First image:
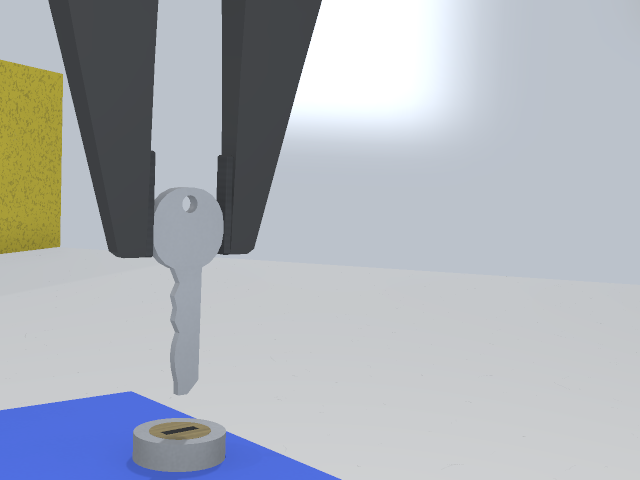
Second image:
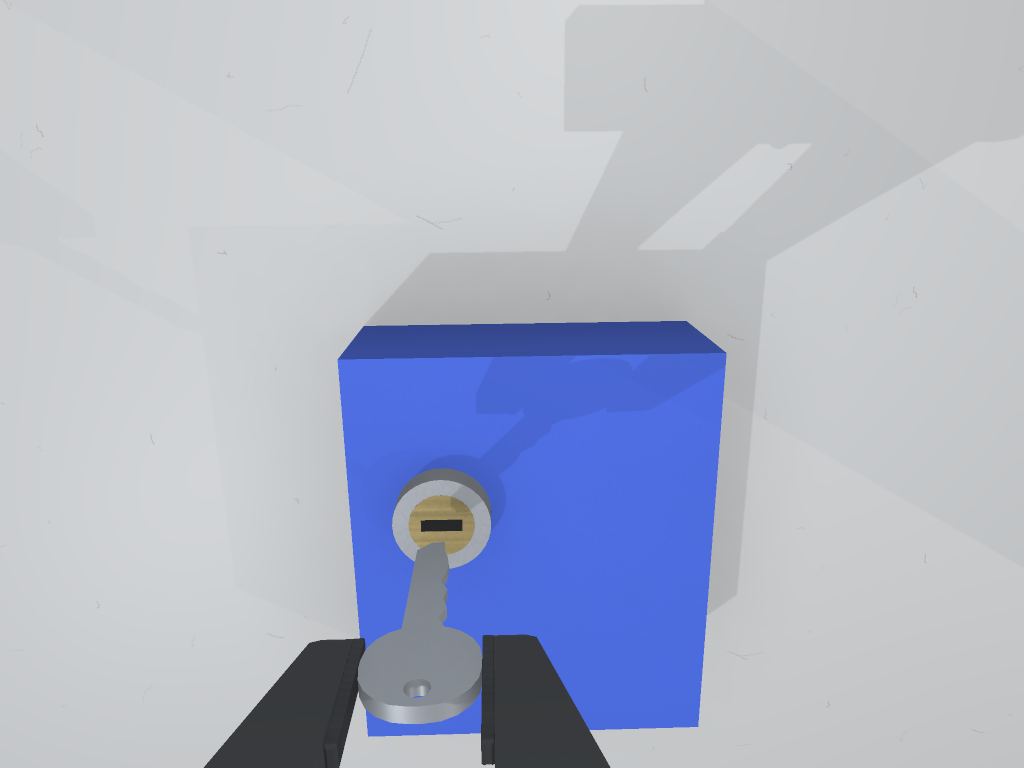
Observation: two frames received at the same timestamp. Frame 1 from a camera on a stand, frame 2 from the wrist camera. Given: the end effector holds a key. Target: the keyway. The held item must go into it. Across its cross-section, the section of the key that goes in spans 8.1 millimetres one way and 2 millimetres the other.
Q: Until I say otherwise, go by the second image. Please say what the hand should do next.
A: It's lined up and straight, so guide it straight in.
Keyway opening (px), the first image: [180, 430]
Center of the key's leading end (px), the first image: [180, 394]
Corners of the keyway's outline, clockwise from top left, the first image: [160, 432], [193, 426], [199, 428], [166, 435]
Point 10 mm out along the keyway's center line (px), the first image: [181, 387]
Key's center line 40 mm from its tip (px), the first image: [185, 219]
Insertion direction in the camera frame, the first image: [-0.04, 1.00, 0.08]
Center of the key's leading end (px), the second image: [439, 546]
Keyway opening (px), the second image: [441, 525]
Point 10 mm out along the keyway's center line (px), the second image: [438, 549]
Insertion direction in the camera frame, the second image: [-0.03, -0.29, 0.96]
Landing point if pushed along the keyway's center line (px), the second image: [441, 526]
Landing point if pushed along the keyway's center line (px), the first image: [179, 430]
